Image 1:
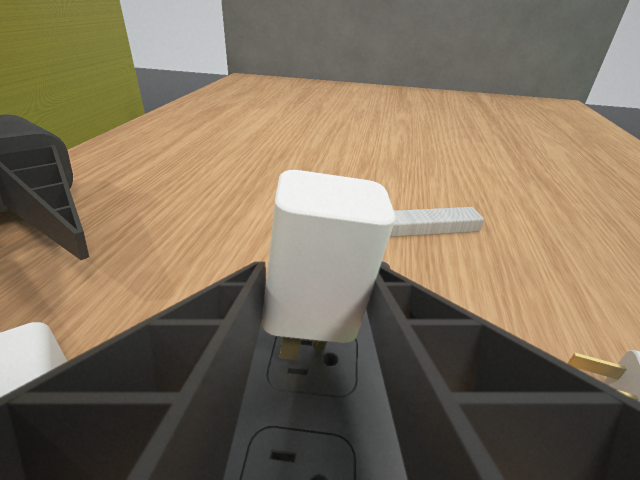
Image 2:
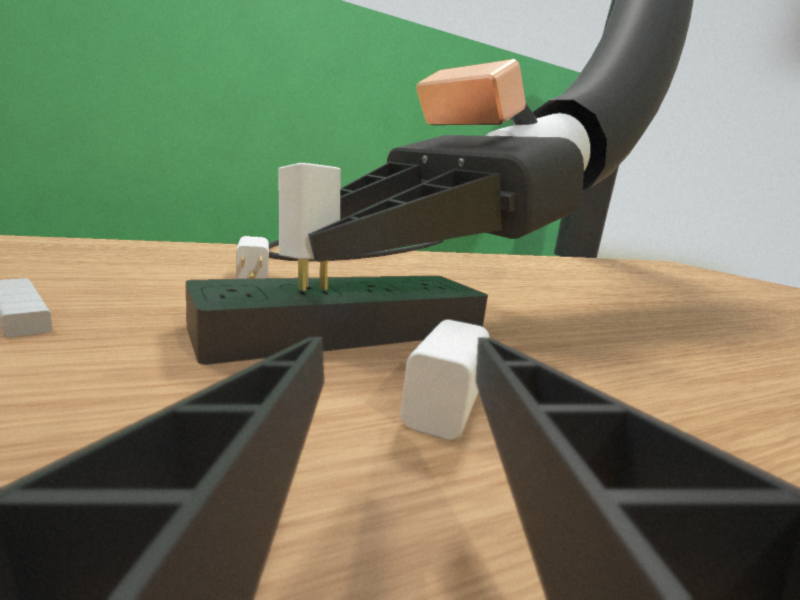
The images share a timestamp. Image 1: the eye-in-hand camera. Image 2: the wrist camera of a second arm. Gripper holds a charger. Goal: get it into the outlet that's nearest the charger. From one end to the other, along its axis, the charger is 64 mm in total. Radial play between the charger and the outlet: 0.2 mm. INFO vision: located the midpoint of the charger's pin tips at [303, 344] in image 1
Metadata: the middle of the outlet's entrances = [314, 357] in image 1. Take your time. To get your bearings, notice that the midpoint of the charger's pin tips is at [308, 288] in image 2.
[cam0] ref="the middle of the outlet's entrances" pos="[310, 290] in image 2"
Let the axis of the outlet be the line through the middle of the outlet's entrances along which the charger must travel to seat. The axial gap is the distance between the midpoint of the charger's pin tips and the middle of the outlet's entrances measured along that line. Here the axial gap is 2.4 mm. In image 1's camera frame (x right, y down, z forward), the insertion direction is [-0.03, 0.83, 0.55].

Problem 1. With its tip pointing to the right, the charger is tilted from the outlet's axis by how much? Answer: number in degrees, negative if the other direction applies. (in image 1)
-7.0
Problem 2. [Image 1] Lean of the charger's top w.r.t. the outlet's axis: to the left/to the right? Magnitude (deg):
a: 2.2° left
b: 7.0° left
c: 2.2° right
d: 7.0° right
d
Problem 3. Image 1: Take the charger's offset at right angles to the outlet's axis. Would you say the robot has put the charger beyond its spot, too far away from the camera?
Yes
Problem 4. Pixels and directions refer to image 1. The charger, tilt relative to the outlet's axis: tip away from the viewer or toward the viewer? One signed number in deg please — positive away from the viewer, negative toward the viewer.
0.3
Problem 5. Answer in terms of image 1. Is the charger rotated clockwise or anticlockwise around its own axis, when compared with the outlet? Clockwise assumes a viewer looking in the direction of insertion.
Anticlockwise
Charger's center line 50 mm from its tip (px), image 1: [326, 234]
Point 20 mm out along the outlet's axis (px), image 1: [316, 319]
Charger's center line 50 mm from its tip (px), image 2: [309, 195]
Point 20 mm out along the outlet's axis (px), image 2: [312, 255]
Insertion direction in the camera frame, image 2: [-0.11, 0.96, 0.26]
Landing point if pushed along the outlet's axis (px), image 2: [308, 292]
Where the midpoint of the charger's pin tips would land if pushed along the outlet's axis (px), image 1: [303, 349]
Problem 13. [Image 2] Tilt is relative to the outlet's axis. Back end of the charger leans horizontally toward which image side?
Left
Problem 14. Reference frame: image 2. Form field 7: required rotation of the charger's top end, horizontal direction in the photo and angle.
Right, 2.8°
